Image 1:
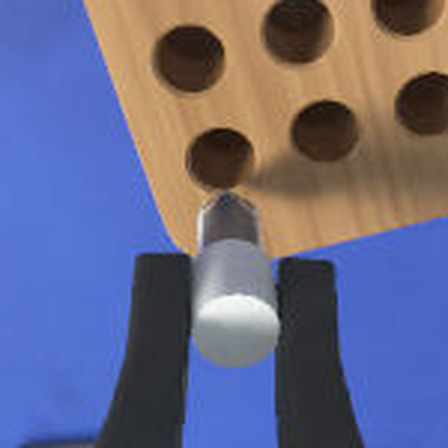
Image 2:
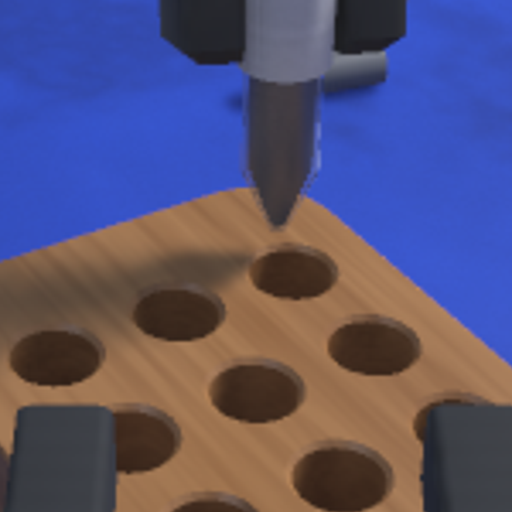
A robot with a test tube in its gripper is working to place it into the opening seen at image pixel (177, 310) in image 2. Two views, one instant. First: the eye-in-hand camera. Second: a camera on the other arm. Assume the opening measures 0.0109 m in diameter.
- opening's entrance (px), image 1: [326, 133]
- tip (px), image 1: [227, 196]
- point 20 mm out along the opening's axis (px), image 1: [337, 187]
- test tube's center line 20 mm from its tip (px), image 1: [231, 260]
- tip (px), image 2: [277, 227]
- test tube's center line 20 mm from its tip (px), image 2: [282, 89]
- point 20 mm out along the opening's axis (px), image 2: [182, 174]
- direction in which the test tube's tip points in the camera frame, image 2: [-0.02, 0.76, 0.65]
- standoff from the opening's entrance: 3.8 mm
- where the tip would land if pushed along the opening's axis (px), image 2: [275, 250]
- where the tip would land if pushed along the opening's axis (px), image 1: [227, 186]
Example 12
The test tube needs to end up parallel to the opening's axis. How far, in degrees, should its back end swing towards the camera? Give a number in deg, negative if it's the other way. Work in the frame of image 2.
+1
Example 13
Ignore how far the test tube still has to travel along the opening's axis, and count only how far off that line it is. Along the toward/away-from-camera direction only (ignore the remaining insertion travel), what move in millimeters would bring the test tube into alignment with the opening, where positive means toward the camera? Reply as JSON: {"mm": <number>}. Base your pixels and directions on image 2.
{"mm": 14.2}
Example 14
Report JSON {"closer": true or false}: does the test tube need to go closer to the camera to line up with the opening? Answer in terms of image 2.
{"closer": true}
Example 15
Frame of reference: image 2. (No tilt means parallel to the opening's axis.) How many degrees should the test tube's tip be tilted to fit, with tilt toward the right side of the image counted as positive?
-2°
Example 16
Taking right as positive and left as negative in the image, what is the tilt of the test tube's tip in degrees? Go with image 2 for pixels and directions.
2°
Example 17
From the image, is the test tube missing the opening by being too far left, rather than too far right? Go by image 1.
Yes
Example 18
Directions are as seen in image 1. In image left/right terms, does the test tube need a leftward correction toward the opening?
No
